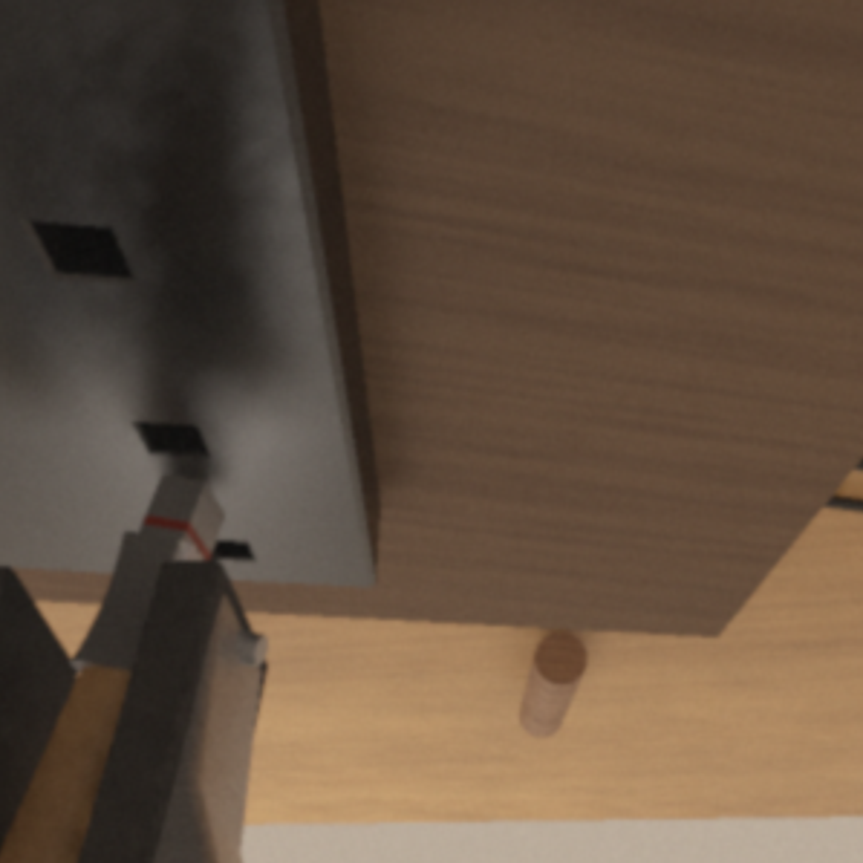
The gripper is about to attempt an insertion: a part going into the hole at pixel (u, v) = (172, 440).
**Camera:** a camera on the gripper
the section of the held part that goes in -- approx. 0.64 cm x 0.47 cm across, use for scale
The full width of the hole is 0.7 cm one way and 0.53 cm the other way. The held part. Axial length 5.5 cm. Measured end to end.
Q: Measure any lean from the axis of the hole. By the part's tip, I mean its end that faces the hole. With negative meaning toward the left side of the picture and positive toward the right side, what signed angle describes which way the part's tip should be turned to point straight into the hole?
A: -14°
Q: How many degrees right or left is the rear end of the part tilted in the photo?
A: 14° left.
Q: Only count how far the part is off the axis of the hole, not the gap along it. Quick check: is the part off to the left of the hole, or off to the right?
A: It's off to the right.
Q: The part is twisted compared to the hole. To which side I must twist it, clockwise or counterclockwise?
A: Clockwise
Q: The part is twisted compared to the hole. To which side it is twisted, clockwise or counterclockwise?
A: Counterclockwise
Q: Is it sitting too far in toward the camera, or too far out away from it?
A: Too far out away from it
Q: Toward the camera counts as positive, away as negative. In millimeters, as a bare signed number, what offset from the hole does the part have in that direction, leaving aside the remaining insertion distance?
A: -10.8
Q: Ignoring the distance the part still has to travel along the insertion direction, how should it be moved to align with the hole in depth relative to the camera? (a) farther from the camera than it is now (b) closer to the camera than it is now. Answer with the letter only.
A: b
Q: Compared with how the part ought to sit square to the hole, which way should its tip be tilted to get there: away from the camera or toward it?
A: Toward it
